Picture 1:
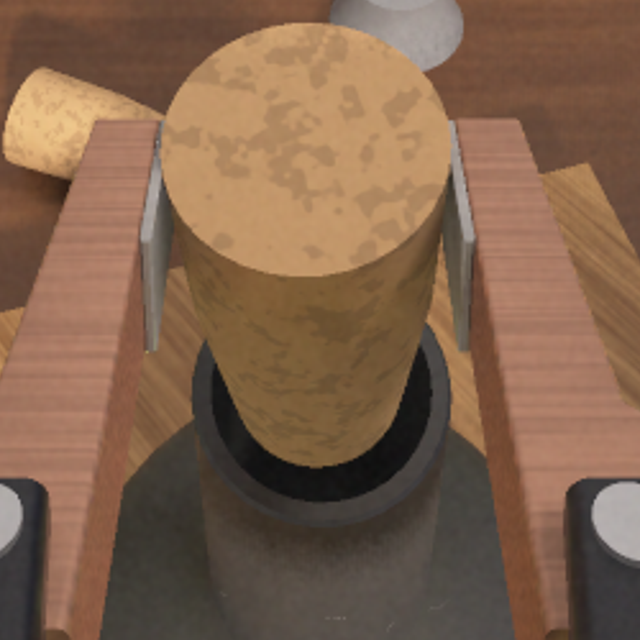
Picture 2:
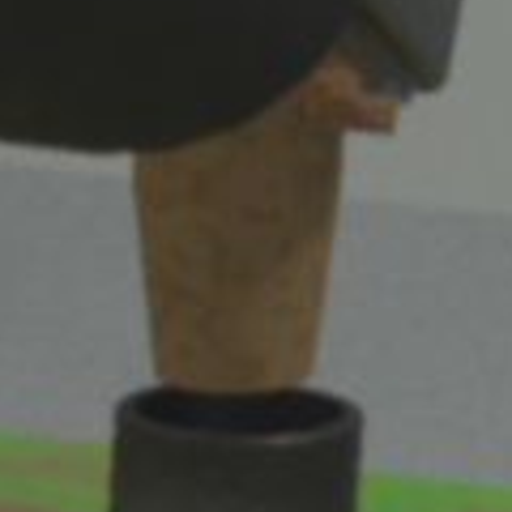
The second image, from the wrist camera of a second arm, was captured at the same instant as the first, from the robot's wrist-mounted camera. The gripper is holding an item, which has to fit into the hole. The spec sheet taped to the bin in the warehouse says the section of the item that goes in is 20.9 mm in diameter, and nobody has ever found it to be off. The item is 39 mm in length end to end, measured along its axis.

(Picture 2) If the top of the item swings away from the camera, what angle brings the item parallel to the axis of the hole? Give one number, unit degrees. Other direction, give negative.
1
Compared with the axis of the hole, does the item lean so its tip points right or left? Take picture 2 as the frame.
right
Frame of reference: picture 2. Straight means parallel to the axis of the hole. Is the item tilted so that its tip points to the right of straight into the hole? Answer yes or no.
yes
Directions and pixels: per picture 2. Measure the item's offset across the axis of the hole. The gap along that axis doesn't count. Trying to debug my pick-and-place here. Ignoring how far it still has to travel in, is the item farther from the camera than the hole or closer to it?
Closer
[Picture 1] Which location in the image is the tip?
[317, 376]
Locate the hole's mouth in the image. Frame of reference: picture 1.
[321, 384]
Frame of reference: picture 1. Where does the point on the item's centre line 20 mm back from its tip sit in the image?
[312, 268]
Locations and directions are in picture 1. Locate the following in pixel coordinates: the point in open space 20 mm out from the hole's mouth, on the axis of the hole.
[322, 271]
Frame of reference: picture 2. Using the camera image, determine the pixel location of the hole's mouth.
[240, 407]
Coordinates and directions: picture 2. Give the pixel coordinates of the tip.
[234, 371]
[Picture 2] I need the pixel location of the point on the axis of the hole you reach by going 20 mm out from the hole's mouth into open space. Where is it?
[253, 219]
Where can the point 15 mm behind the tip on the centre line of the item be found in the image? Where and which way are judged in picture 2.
[237, 229]
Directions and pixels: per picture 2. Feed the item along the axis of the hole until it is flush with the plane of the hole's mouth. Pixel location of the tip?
[231, 410]
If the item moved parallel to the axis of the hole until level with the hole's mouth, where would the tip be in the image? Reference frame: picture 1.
[317, 398]
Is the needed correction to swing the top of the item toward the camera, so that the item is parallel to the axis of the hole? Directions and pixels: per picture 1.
no
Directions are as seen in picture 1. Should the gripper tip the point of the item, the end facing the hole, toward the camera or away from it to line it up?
Toward the camera
